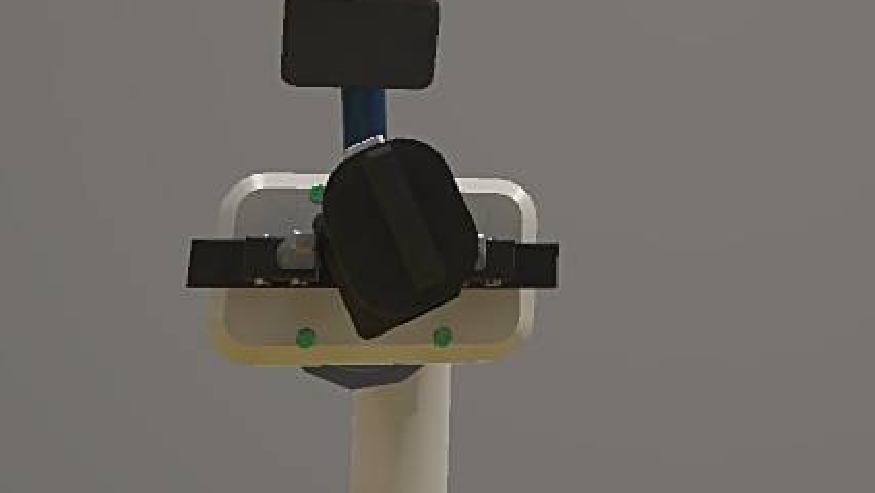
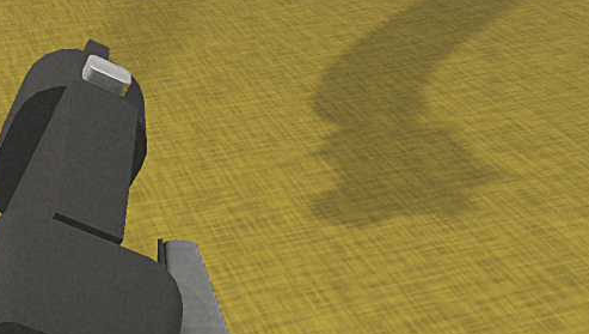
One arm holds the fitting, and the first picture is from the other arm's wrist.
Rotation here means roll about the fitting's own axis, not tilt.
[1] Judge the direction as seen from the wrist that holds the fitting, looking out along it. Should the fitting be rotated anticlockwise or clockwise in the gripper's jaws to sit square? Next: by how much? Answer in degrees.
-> 27° anticlockwise
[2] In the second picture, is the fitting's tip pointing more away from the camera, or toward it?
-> Away
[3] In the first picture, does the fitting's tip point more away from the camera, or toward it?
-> Toward
